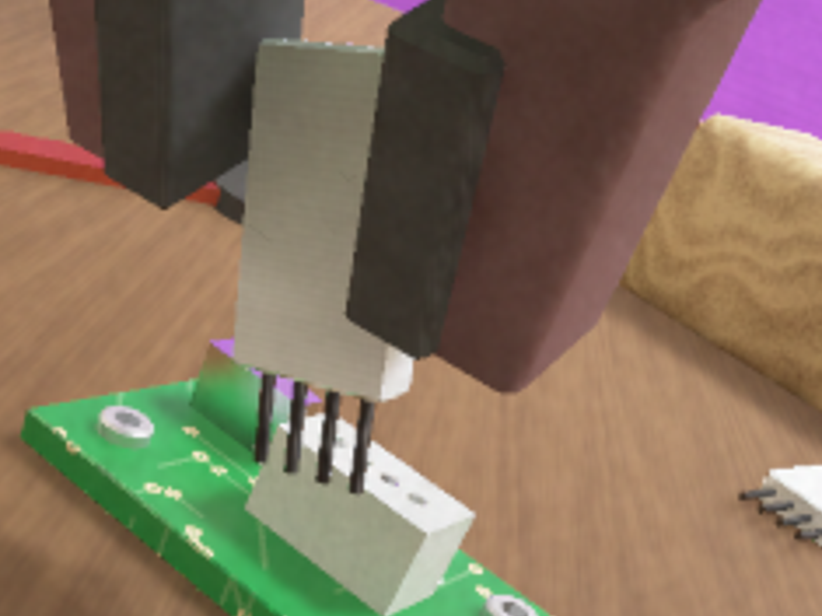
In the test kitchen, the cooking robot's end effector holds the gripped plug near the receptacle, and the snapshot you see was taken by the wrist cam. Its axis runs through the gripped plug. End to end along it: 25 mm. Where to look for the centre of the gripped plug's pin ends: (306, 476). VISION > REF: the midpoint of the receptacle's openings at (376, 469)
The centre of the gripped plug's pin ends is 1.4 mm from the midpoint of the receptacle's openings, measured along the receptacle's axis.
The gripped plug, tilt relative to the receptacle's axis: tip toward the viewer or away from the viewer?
Toward
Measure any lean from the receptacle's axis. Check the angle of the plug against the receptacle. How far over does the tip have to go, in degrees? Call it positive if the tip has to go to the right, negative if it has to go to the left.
-15.9°
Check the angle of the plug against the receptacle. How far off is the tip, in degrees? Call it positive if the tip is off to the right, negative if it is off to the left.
+15.9°
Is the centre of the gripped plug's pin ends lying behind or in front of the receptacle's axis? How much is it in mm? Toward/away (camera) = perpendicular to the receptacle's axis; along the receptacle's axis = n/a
8 mm in front
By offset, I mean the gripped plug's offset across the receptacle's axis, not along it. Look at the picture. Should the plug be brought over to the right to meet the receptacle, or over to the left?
right
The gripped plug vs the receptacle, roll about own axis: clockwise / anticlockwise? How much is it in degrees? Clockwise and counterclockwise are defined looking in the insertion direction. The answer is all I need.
3.6 degrees anticlockwise
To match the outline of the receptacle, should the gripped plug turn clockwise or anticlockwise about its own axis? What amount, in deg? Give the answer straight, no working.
3.6 degrees clockwise
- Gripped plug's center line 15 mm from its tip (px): (334, 239)
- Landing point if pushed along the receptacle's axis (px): (299, 494)
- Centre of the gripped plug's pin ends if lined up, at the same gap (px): (384, 452)
